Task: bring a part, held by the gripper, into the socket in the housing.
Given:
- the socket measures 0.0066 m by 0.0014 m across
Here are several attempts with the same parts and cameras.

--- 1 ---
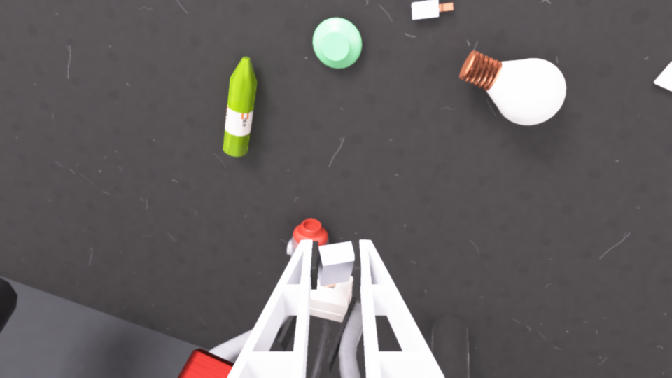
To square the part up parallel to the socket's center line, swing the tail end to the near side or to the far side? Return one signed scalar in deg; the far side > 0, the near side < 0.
1.4
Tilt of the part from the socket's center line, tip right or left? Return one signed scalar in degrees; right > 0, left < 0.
-5.2
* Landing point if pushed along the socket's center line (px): (330, 288)
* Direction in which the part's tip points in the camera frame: [-0.08, 0.53, 0.84]

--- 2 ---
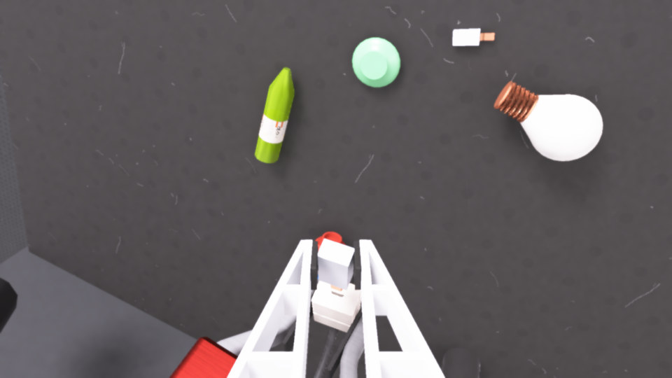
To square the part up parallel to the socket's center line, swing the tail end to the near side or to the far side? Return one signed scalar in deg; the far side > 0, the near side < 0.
0.0
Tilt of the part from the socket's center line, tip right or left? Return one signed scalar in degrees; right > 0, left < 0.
0.0
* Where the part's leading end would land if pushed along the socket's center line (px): (335, 296)
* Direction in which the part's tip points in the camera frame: [0.00, 0.58, 0.81]
